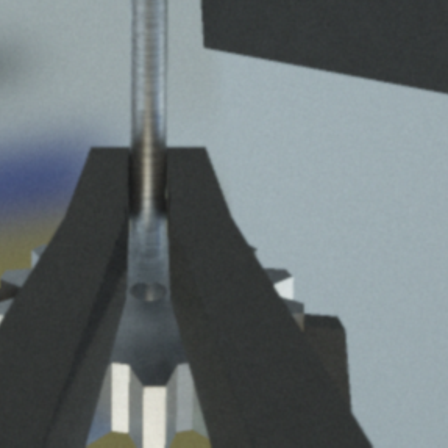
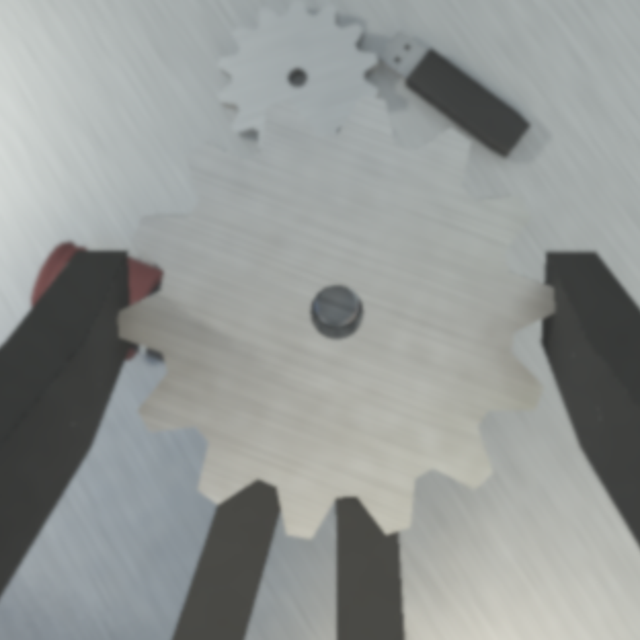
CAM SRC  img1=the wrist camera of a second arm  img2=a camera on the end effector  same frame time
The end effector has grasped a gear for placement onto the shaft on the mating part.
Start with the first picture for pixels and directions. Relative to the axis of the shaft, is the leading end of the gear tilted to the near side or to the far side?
Far side
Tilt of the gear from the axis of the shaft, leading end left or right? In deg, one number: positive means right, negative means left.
0.6
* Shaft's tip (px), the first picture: [148, 275]
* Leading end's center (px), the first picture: [148, 290]
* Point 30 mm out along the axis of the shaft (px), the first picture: [147, 426]
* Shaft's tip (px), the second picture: [337, 303]
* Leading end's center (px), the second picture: [337, 303]
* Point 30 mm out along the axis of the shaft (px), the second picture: [337, 308]
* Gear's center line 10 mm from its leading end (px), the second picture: [336, 311]
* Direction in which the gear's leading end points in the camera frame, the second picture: [-0.01, 0.12, 0.99]
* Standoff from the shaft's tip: 2.9 mm
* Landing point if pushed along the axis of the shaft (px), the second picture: [337, 302]
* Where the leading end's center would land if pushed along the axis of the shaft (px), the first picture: [148, 275]
